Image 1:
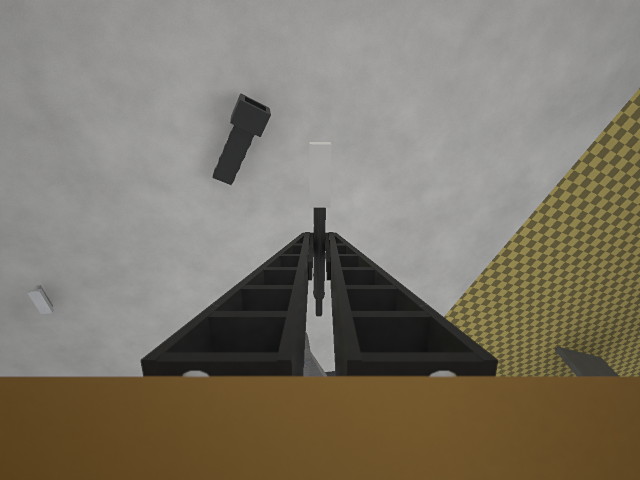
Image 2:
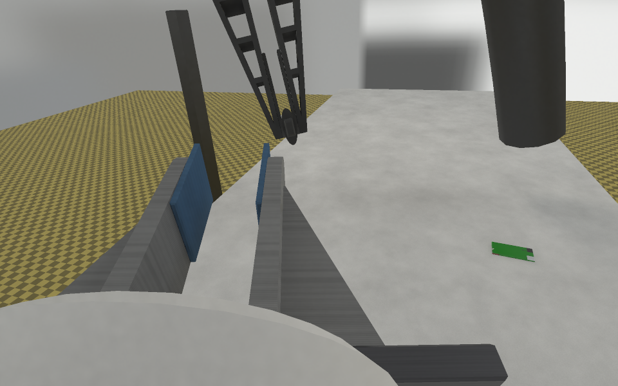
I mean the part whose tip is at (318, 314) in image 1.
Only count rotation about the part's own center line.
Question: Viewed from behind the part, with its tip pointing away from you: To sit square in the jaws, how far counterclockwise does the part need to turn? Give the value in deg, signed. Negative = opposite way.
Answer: -1
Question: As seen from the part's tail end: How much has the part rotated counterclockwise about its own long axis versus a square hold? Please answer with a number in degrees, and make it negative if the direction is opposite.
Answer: +1
